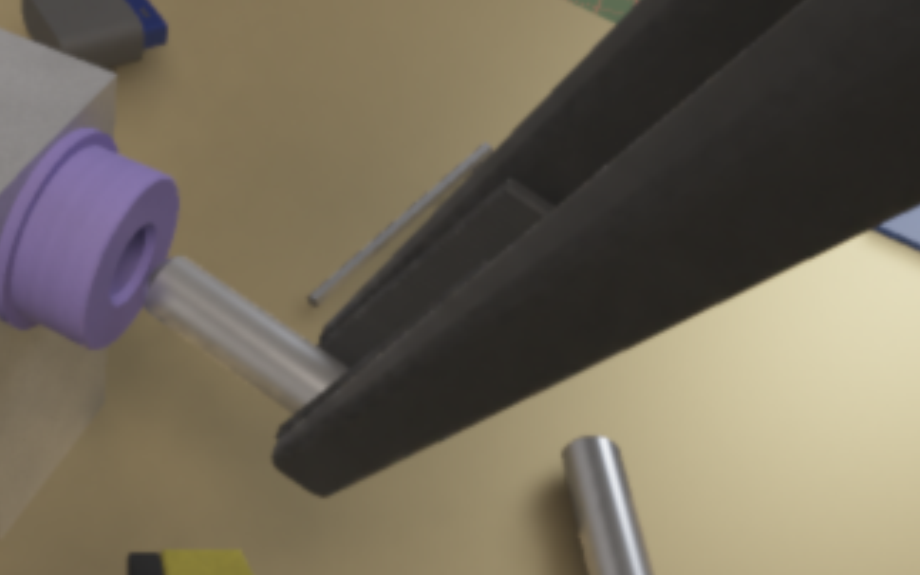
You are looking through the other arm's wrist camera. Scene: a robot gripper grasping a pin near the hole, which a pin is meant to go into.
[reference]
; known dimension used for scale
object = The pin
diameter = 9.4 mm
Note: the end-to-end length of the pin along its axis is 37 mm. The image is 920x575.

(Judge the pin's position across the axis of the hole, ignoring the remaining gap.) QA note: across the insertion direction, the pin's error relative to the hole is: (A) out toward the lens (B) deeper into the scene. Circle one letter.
B

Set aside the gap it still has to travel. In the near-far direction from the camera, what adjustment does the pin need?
Move it nearer the camera.

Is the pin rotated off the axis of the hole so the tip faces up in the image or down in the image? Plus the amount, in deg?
9 degrees up

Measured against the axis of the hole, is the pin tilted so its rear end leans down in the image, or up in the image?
Down

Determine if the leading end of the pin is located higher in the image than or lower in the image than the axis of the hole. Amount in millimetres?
0 mm

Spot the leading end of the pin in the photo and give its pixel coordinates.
[158, 278]

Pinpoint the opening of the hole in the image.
[133, 264]

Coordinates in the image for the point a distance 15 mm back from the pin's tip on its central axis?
[244, 338]

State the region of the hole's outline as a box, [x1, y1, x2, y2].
[114, 230, 152, 298]

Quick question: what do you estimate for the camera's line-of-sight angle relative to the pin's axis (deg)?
70

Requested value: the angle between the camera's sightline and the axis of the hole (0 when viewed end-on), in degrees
71

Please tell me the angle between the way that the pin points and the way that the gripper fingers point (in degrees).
71

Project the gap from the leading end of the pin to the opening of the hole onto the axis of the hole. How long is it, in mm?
2 mm

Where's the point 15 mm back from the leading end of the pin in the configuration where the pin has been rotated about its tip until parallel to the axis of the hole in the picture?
[254, 323]

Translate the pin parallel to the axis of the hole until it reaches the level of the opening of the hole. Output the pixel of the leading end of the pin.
[143, 271]

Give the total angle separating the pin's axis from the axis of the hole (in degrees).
10
